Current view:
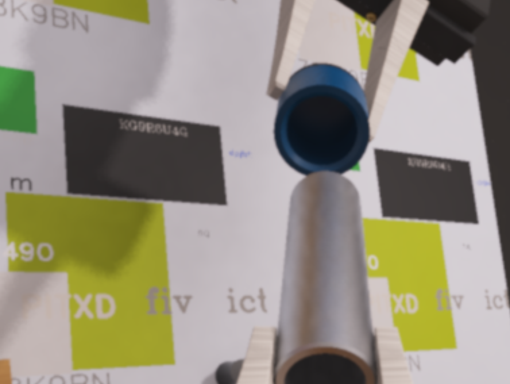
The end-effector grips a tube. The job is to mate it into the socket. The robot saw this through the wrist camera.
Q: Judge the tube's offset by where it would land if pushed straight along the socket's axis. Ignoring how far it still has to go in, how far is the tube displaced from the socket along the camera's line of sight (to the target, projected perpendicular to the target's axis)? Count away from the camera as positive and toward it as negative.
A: -1 mm

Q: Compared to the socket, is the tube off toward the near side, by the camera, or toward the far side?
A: Toward the near side, 1 mm.

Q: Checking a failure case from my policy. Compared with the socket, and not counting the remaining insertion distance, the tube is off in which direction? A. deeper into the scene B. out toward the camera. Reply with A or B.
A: B

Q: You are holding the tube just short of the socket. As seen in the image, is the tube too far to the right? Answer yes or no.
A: Yes
